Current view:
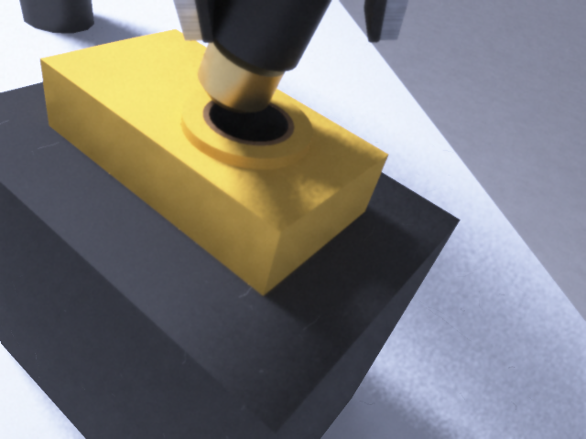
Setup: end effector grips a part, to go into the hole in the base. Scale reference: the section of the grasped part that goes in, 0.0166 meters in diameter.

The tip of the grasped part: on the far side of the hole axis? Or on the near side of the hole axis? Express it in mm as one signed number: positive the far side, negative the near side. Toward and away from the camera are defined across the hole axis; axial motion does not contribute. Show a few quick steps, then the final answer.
Tip at (230, 95), hole at (249, 118)
Gap along the axis ≈ 1.6 mm
Pushed straight in, it lands at (229, 101)
Its miss has a component of 13.3 px to the far side
Scale that way ≈ 2.33 px/mm
Offset = 13.3 / 2.33 = 5.7 mm
Final answer: 5.7
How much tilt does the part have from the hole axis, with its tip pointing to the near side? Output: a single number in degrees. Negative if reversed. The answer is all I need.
-3
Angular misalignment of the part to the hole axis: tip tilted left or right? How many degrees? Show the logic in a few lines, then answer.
Tip at (230, 95)
20 mm back along its center line: (266, 13)
If it were straight, that would be at (243, 3)
The difference has a component of 24.7 px right
At about 5.21 px/mm, that's 24.7 / 5.21 = 4.7 mm
Its upper end leans asin(4.7 / 20) = 14° that way, so its tip points left
Final answer: left, 14°
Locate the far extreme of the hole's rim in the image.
(251, 99)
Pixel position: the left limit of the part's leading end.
(205, 84)
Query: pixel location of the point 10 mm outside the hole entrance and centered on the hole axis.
(256, 76)
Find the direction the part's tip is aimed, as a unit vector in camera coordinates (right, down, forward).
[-0.44, 0.63, 0.64]
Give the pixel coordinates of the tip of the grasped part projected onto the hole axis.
(250, 112)
